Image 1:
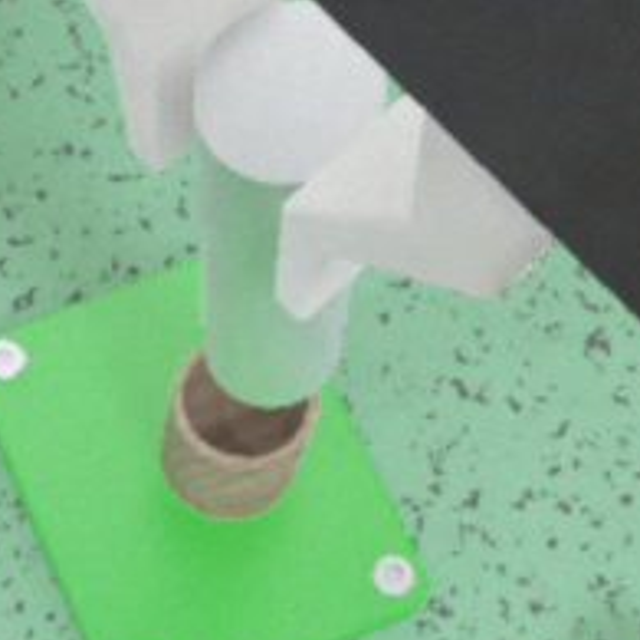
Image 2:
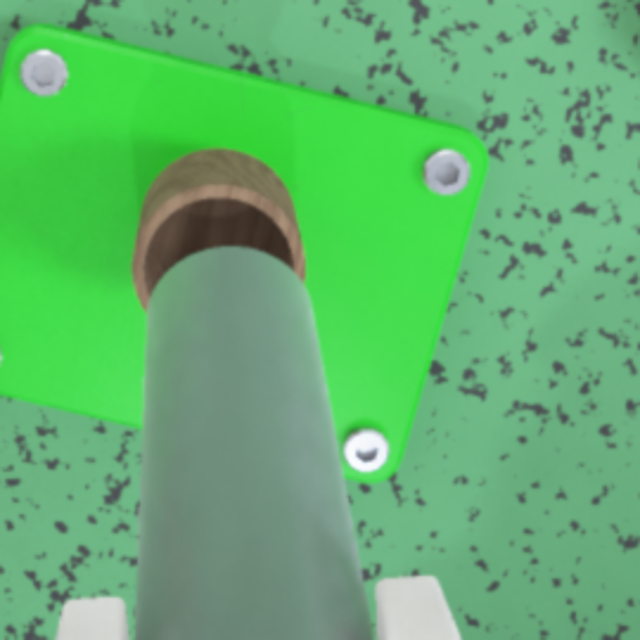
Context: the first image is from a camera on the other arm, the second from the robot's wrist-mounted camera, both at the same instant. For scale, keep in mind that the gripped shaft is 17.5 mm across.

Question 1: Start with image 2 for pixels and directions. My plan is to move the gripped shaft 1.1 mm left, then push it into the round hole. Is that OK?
Not yet. Tilt the gripped shaft's back end 10.7° towards the camera, pivoting on its tip. Then make that move, and guide it straight in.
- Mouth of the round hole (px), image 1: (245,398)
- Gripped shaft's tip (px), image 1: (271,340)
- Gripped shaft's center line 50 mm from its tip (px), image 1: (284,161)
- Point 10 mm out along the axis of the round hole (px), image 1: (255,364)
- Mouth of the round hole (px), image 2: (218,270)
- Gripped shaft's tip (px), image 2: (229,320)
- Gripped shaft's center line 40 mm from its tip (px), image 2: (250,594)
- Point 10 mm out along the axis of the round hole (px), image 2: (219,298)
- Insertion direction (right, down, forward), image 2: [0.02, -0.17, 0.98]
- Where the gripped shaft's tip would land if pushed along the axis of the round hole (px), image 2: (227,267)
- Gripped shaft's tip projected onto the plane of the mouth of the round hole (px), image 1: (252,402)
